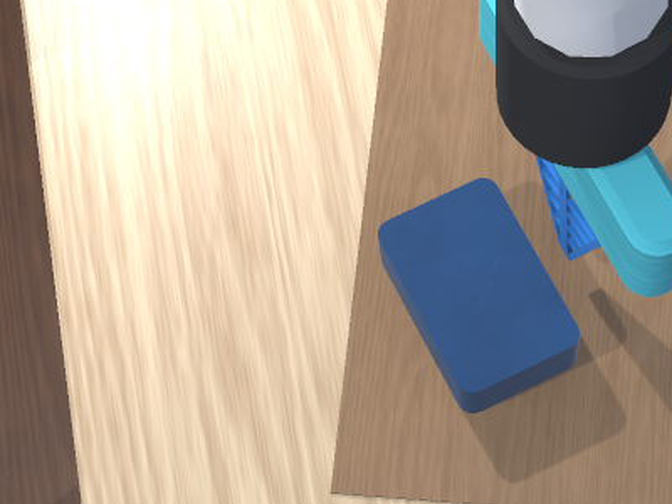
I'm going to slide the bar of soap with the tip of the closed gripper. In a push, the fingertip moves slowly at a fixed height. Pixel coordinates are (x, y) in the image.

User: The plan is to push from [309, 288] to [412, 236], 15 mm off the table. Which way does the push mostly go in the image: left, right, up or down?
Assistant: right

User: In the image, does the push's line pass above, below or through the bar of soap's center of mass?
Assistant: Above it

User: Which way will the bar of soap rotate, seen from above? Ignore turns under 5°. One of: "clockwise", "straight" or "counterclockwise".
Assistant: clockwise
